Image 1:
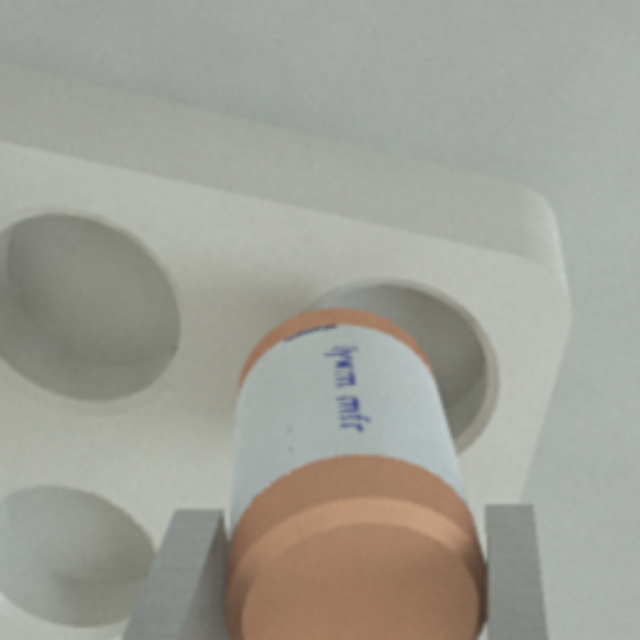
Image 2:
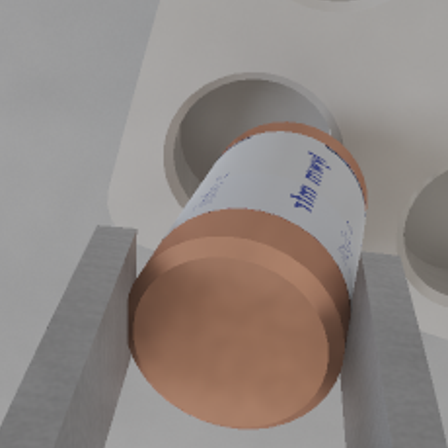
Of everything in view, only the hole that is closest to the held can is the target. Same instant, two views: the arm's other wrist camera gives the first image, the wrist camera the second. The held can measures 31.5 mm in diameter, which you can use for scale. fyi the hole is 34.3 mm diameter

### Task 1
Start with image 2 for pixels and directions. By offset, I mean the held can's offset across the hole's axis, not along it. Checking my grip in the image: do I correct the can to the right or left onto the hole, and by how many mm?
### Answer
Left, 7.2 mm
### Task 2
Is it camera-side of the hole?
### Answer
No.
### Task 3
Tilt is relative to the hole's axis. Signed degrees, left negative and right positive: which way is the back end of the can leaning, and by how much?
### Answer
-10.1°
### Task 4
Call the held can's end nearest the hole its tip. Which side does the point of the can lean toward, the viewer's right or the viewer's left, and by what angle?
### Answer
The viewer's right, 10.1°
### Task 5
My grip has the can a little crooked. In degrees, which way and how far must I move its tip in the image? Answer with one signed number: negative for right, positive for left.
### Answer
10.1°
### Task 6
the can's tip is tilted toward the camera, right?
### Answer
no
